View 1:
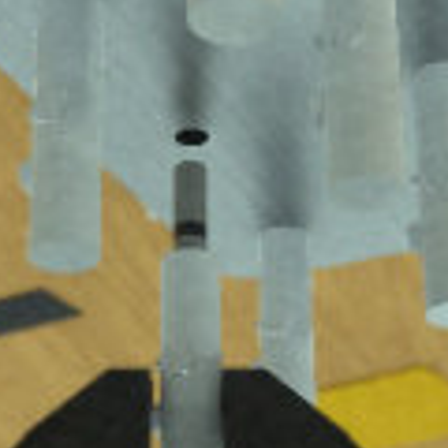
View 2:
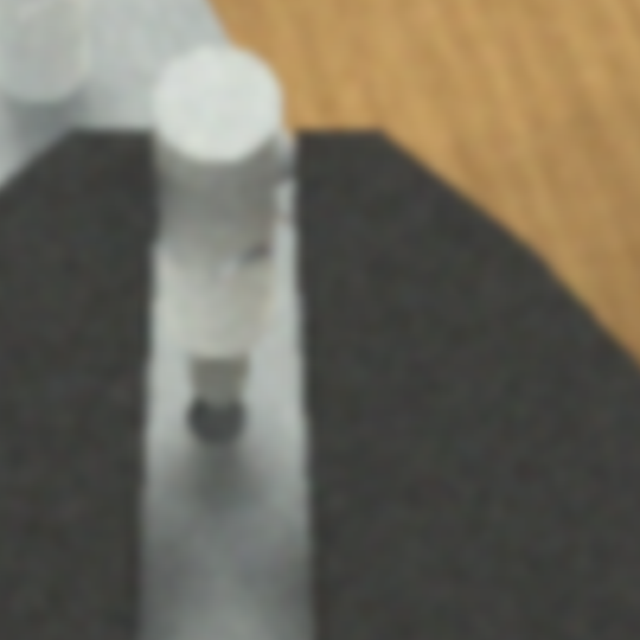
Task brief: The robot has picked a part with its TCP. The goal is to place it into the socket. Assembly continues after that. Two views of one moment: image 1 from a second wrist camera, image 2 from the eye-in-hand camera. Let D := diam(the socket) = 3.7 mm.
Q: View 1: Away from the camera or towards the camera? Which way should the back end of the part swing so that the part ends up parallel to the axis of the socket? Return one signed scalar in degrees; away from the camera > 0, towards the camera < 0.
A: 0

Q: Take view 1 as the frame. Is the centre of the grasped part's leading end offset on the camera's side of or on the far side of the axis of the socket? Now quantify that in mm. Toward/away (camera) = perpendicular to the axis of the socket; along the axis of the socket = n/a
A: 1.3 mm to the far side

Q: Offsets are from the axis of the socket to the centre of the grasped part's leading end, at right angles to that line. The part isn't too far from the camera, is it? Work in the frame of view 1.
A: Yes, it is.
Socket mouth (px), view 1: (191,137)
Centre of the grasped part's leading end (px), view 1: (190,168)
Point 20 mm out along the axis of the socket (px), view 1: (192,307)
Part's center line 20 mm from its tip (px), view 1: (190,339)
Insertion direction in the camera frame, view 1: [0.00, -0.93, 0.37]
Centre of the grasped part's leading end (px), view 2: (218,379)
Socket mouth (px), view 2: (216,416)
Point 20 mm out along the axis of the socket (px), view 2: (214,288)
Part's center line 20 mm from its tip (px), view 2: (217,244)
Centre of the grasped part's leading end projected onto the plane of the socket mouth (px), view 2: (219,397)
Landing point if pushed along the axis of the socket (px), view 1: (190,143)

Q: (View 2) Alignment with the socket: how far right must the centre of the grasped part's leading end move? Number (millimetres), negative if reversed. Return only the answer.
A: -0.1
